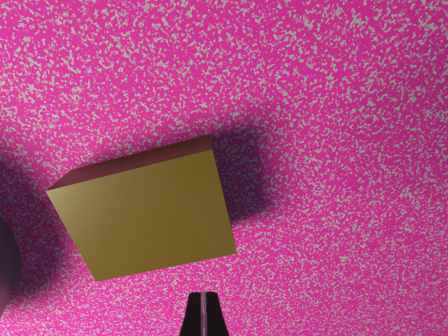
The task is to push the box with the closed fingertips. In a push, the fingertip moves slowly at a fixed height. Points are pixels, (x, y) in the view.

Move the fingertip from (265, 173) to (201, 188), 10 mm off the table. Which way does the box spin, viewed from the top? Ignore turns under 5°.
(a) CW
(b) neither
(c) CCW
b
